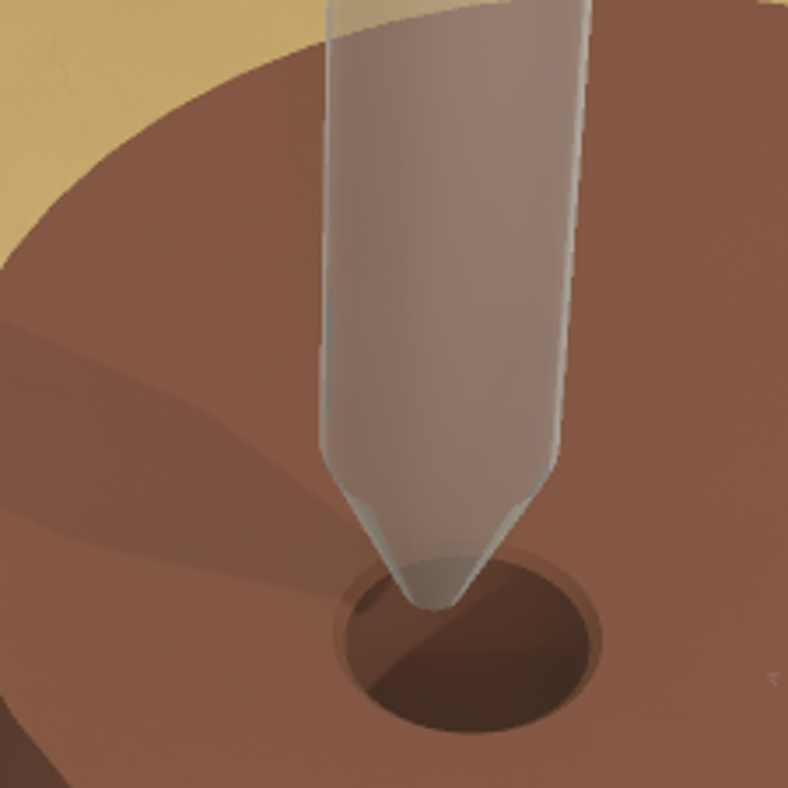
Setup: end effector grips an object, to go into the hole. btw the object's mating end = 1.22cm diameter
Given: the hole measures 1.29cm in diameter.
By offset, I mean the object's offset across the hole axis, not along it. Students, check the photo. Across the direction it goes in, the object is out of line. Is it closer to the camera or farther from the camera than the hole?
Farther
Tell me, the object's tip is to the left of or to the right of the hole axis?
Left
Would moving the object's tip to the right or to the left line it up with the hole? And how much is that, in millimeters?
Right, 1.9 mm
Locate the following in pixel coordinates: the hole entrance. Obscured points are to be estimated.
(467, 634)
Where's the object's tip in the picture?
(432, 589)
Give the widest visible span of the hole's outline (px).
246 px
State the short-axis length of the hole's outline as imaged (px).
176 px
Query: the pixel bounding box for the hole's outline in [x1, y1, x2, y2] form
[345, 548, 589, 724]
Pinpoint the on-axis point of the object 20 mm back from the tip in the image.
(445, 304)
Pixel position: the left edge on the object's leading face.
(403, 588)
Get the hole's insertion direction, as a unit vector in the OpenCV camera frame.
[0.00, 0.70, 0.72]
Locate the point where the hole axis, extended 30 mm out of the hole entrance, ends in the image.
(490, 194)
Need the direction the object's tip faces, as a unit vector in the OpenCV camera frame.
[0.00, 0.70, 0.72]
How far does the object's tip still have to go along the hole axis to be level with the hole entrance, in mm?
1.1 mm
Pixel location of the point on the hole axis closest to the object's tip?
(468, 619)
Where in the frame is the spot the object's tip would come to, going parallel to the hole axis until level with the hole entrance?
(432, 605)
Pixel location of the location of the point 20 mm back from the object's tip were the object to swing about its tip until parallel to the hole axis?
(445, 304)
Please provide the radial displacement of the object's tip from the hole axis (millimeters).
2.8 mm
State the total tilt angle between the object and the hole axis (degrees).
0.0°
